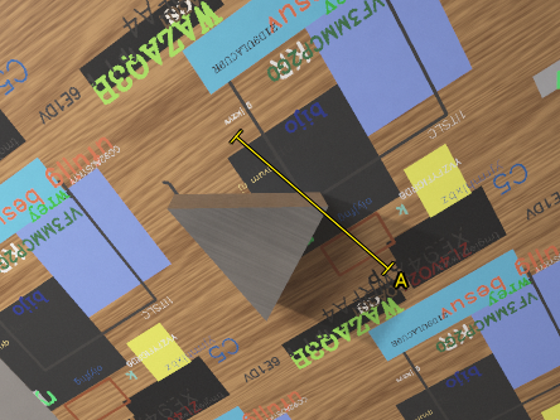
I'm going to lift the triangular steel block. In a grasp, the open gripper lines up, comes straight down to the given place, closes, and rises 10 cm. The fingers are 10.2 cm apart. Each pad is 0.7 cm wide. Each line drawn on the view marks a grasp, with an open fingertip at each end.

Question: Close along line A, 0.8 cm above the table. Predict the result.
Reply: It slips out of the fingers as they lift.
